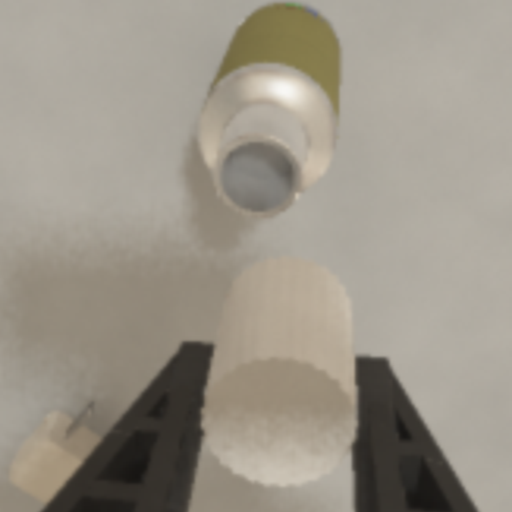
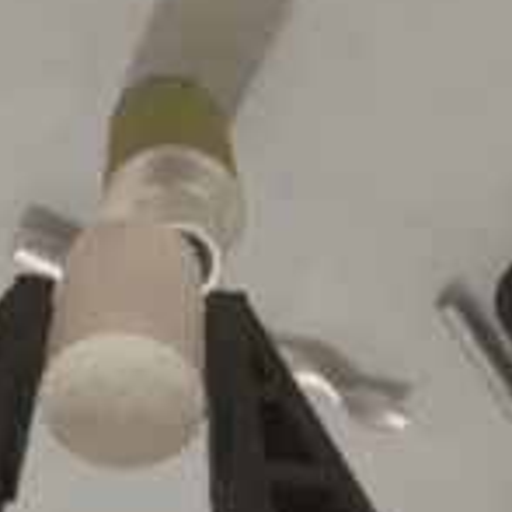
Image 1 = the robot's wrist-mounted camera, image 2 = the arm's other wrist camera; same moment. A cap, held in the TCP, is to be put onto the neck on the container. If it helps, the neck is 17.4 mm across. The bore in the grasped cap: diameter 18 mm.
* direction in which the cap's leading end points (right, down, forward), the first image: [0.10, -0.46, 0.88]

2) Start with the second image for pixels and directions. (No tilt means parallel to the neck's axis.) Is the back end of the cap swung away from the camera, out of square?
Yes

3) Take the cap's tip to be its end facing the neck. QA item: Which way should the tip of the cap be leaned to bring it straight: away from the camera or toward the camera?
The tip should be leaned 3° away from the camera.
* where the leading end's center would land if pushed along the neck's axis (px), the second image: (133, 204)
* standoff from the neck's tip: 29.1 mm
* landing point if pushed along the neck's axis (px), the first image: (297, 235)
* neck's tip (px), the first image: (257, 177)
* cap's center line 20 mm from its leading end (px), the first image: (282, 378)
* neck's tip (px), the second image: (175, 264)
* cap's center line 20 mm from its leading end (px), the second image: (125, 351)

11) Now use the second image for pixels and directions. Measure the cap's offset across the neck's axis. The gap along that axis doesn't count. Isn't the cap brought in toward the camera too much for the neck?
Yes
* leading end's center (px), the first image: (287, 314)
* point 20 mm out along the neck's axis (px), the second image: (178, 317)
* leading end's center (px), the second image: (131, 277)
